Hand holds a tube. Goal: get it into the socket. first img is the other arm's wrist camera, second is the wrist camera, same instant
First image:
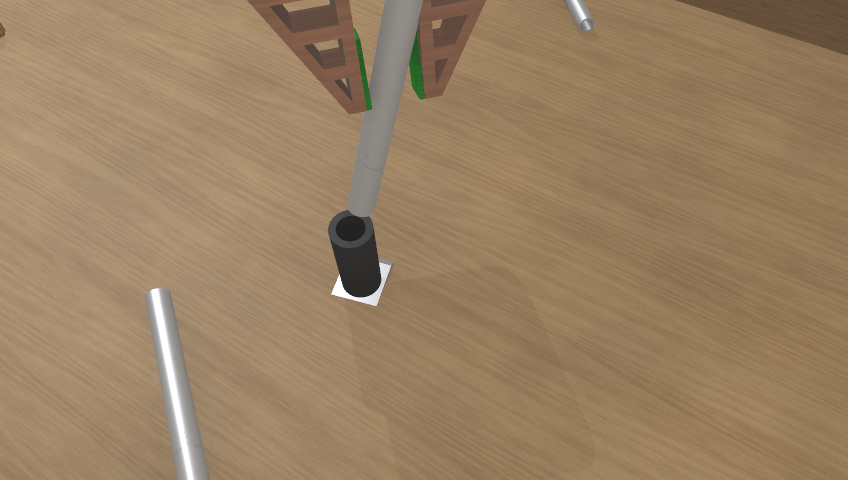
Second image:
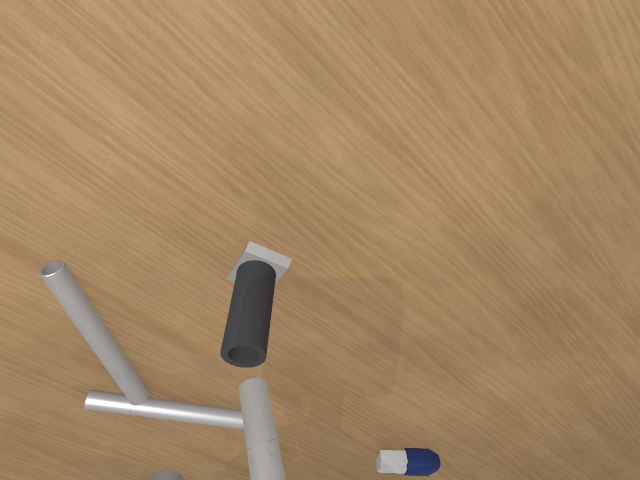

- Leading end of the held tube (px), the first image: (361, 206)
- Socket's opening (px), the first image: (350, 228)
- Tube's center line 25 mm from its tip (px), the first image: (373, 146)
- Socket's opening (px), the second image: (243, 355)
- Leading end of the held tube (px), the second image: (253, 387)
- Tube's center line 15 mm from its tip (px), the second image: (260, 430)
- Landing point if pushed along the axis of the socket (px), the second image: (257, 355)
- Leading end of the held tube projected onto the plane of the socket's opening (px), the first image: (364, 225)
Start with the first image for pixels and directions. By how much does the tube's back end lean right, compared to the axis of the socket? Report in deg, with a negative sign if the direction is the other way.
15.3
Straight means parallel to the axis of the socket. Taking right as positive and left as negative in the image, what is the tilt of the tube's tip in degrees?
-15.3°
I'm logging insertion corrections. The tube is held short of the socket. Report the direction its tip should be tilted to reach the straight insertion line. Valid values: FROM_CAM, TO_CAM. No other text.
FROM_CAM
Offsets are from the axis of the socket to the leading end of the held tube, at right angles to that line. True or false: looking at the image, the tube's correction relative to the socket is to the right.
False
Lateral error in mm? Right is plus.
5 mm
